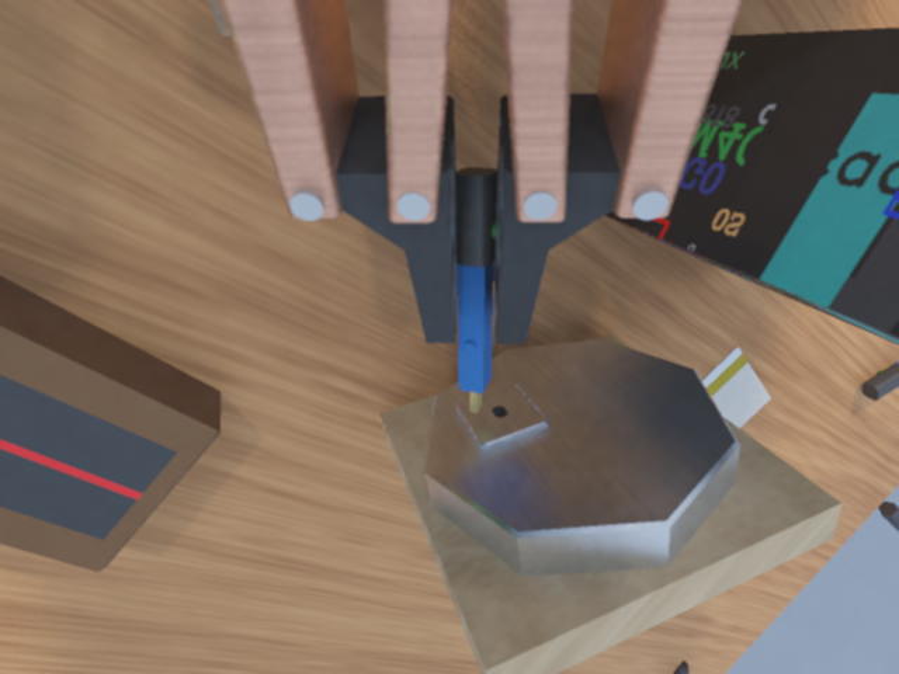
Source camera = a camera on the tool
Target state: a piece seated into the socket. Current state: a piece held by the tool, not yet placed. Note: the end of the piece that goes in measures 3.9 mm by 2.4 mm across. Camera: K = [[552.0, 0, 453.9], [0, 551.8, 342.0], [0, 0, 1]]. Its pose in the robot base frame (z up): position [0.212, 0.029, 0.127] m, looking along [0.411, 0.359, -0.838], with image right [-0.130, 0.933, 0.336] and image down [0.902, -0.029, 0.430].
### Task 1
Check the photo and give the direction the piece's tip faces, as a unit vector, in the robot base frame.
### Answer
[0.99, 0.15, -0.01]
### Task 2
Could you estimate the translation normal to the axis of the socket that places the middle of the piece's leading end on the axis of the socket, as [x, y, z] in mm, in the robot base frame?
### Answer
[-1.7, 5.3, 0.0]
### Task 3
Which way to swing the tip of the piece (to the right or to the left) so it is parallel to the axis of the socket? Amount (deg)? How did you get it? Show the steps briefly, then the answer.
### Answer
Tip at (475, 409)
50 mm back along its center line: (476, 178)
If it were straight, that would be at (435, 185)
The difference has a component of 42.3 px to the right
At about 5.63 px/mm, that's 42.3 / 5.63 = 7.5 mm
Its rear end leans asin(7.5 / 50) = 9° that way, so its tip points to the left
=> right, 9°
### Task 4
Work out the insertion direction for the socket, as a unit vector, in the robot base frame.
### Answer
[0.95, 0.31, 0.00]
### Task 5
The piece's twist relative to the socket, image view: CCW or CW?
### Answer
CW
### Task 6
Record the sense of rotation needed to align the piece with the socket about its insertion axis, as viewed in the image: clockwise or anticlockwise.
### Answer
anticlockwise
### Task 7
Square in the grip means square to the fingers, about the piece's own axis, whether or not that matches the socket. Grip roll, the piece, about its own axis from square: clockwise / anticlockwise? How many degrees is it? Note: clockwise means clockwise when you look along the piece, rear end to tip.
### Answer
Hard to tell from this view: probably between 23° clockwise and 8° anticlockwise. A closer look or another angle would help.
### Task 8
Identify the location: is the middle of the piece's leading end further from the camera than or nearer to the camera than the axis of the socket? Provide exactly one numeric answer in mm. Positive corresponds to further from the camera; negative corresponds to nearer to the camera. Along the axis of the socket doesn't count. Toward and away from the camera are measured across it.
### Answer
-1.6
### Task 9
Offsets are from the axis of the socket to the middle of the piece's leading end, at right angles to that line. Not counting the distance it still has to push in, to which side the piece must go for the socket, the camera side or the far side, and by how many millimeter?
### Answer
To the far side, 1.6 mm.
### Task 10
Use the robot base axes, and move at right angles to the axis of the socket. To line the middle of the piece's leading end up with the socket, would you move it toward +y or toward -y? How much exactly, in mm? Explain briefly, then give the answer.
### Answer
Move to the right ≈ 5.4 mm, along [-0.29, 0.91, 0.29]
Move further from the camera ≈ 1.6 mm, along [-0.09, 0.28, -0.96]
y: 5.4 × 0.91 + 1.6 × 0.28 = 5.4 mm
=> +y, 5.4 mm
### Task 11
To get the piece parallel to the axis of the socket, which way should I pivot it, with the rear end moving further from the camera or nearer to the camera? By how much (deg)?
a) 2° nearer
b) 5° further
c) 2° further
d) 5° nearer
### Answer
a
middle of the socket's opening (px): (500, 411)
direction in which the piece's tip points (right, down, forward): [0.01, 0.88, 0.47]
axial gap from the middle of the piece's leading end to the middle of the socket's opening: 3.0 mm
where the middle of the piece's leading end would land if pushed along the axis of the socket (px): (477, 419)
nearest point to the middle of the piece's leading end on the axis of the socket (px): (498, 400)
